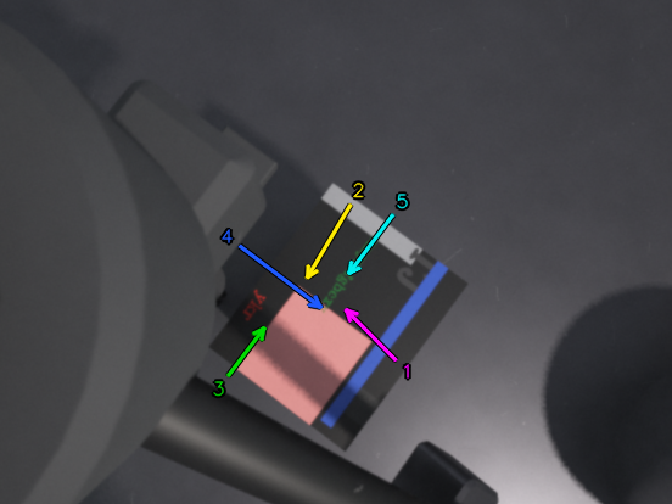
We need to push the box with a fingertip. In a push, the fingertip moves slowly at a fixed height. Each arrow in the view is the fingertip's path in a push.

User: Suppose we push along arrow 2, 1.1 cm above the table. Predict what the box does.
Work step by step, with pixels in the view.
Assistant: The push goes from (350, 205) to (307, 277).
In the view, it goes mostly down.
The center of mass is at (329, 312). Projected to the push's height, it's at (324, 310).
The push's line passes left of the center of mass.
Pushing down, left of the center of mass, turns it counterclockwise.
Answer: It slides, and turns counterclockwise by about 20° (seen from above).
